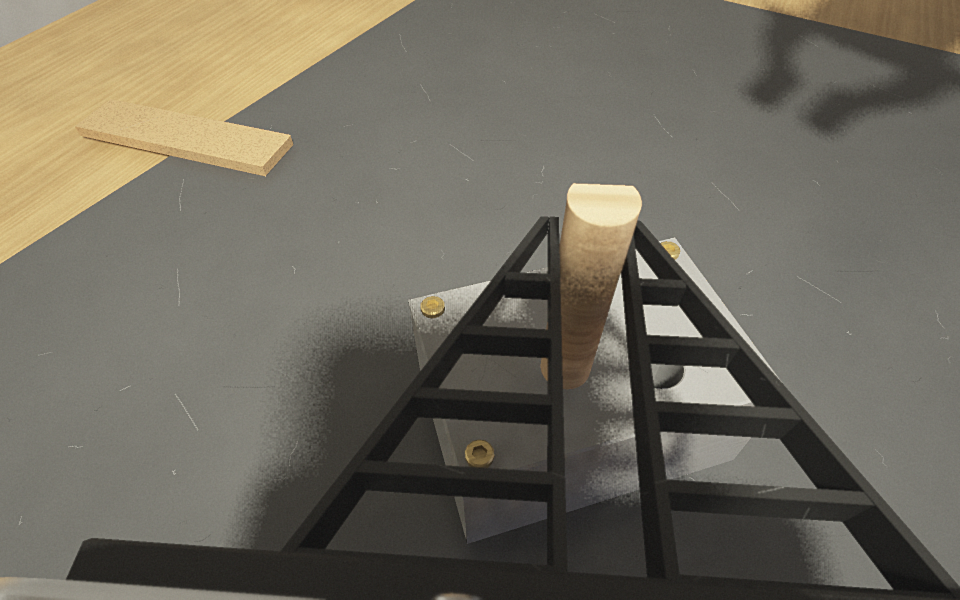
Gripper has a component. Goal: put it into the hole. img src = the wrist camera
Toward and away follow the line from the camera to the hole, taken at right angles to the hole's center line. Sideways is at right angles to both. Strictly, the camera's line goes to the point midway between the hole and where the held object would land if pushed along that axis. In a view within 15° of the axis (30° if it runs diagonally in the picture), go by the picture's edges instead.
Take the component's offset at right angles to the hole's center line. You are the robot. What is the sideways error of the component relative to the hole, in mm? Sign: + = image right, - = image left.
-20 mm
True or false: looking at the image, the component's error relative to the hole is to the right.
False
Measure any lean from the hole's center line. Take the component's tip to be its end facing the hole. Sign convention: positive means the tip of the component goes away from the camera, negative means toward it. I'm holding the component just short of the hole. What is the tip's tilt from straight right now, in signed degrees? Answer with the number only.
3
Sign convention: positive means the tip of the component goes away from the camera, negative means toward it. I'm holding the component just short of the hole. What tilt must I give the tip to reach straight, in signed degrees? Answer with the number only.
-3
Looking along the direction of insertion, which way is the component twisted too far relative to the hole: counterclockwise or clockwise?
clockwise
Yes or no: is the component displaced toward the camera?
Yes
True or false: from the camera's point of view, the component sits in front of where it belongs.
True
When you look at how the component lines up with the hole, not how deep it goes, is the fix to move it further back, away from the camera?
Yes
